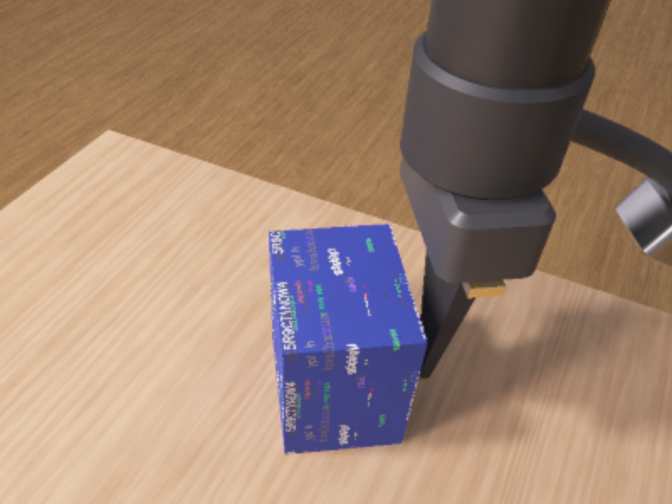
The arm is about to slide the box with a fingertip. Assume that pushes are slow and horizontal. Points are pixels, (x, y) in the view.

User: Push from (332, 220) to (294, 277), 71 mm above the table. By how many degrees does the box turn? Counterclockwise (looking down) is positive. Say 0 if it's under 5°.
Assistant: 17
